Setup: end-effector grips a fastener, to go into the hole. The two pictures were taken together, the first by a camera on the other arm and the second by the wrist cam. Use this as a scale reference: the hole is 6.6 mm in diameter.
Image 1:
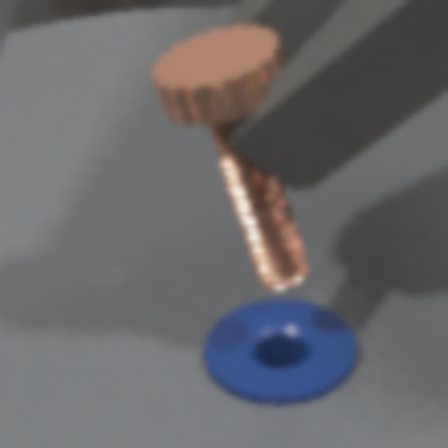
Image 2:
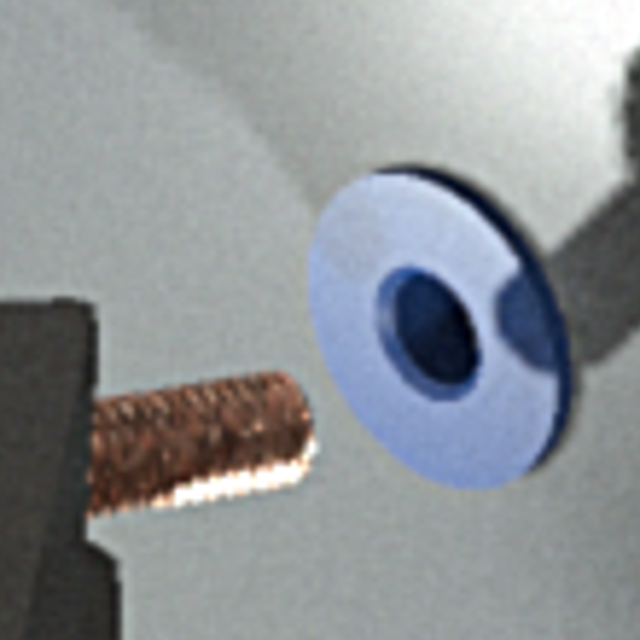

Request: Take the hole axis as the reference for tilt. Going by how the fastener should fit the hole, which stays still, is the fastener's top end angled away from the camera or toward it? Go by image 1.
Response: The top end is angled 6.6 degrees away from the camera.
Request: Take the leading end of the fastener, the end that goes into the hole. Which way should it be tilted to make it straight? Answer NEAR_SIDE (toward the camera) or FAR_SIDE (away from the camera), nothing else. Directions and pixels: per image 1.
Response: FAR_SIDE
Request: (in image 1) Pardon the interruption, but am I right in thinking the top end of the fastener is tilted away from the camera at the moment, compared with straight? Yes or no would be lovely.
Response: Yes
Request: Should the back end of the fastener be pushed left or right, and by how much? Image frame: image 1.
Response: Right, 14.0°
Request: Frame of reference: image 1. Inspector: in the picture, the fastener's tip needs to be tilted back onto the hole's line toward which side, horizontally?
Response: Left
